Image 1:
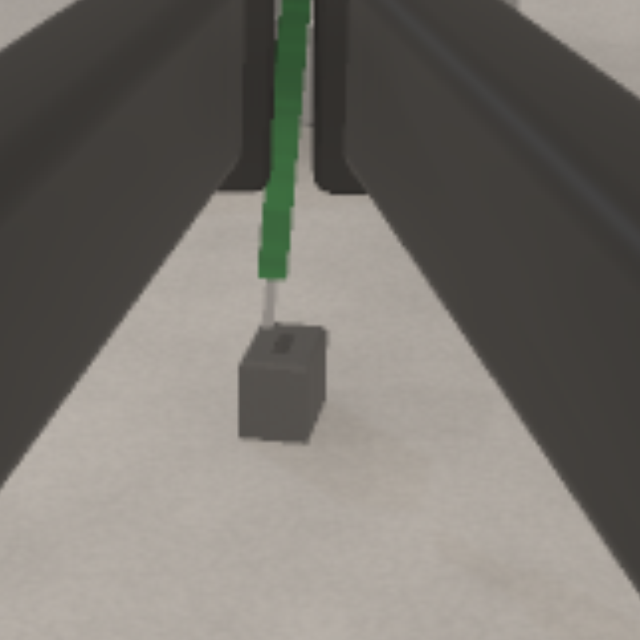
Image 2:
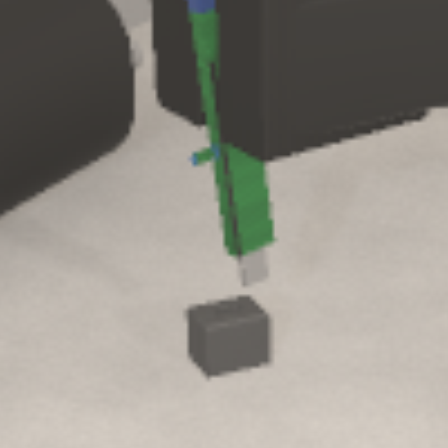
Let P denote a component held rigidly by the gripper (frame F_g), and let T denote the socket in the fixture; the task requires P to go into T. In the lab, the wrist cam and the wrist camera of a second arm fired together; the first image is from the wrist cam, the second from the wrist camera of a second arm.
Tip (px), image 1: [267, 321]
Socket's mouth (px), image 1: [283, 342]
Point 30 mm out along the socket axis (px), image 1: [285, 2]
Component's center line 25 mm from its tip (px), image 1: [293, 26]
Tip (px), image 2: [255, 281]
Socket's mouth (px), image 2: [228, 309]
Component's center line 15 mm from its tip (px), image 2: [238, 162]
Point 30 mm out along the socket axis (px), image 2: [224, 63]
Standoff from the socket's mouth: 3 mm
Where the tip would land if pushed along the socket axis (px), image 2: [255, 306]
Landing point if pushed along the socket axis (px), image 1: [267, 359]

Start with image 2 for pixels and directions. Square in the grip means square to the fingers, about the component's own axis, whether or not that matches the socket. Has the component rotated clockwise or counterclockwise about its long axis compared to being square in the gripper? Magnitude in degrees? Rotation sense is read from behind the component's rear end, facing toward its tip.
Can't tell exactly from this view: somewhere between 12° clockwise and 21° counterclockwise. A closer look or another angle would help.

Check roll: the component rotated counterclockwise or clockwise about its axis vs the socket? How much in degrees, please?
Hard to tell from this view: somewhere between 5° counterclockwise and 38° counterclockwise. A closer look or another angle would help.

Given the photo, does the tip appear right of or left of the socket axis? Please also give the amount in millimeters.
Right, 3 mm

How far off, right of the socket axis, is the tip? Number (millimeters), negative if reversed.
3

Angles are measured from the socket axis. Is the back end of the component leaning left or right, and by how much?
Left, 7°

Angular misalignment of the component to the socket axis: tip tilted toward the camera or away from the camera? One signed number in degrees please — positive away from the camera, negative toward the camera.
0

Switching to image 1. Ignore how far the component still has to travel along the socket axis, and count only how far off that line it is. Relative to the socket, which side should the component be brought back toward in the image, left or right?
Right

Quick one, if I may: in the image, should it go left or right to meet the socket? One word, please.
right
